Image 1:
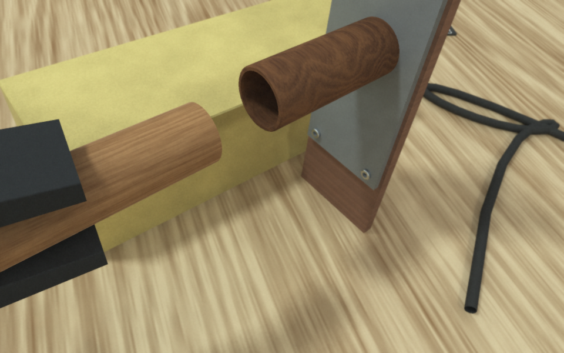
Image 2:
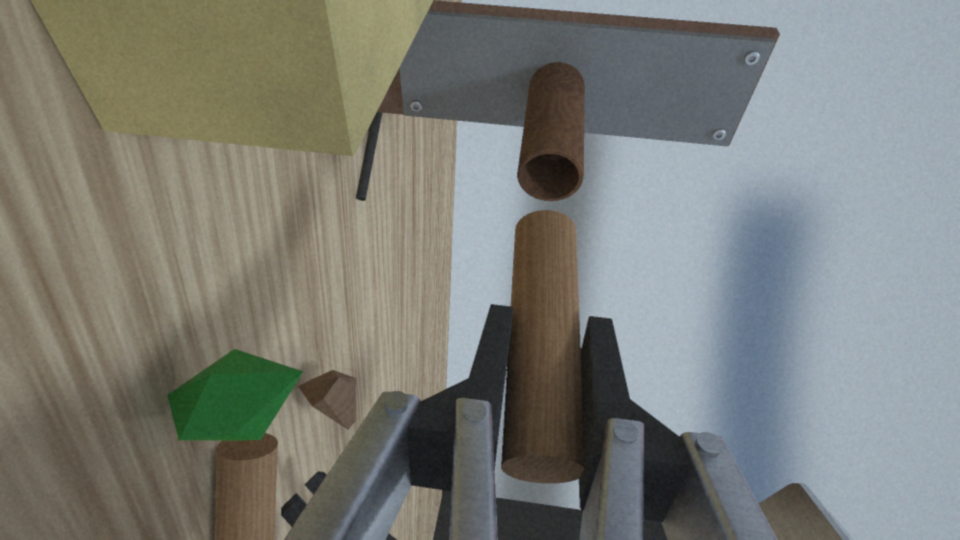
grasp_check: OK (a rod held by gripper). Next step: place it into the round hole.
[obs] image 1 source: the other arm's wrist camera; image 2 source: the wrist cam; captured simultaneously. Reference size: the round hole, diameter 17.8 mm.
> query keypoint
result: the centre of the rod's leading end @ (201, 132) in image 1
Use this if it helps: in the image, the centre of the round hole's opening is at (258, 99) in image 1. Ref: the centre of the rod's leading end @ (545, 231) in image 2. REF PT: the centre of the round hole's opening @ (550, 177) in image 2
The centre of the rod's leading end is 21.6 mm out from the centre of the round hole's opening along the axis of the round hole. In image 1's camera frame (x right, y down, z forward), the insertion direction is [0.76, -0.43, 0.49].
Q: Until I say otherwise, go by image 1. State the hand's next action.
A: Swing the rod's tail end 4° away from the camera, pivoting on its leading end. Move the rod 1.8 mm up in the image and 1.6 mm away from the camera. Then push it straight in.
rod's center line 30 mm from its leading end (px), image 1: (97, 180)
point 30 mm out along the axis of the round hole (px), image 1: (170, 140)
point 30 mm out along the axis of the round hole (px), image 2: (544, 246)
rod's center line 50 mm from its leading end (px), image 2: (543, 391)
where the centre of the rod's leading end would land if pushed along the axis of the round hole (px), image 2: (549, 183)
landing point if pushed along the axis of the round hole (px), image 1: (263, 104)
